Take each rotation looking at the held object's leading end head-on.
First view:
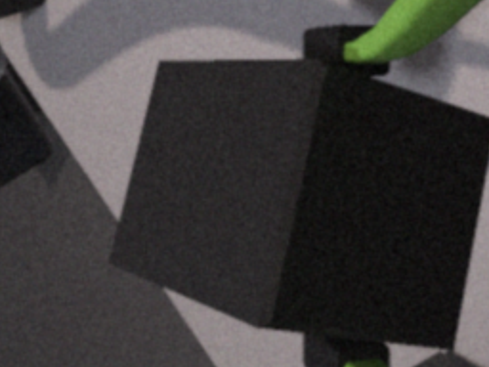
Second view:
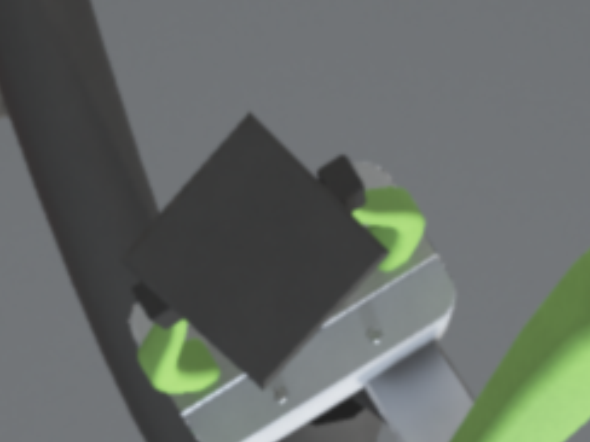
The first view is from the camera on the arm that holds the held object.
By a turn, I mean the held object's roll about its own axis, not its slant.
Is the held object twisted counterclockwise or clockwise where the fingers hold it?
Counterclockwise
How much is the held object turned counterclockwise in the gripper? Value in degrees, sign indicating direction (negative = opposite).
15
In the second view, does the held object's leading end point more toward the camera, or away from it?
Toward
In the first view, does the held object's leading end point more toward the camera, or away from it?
Away
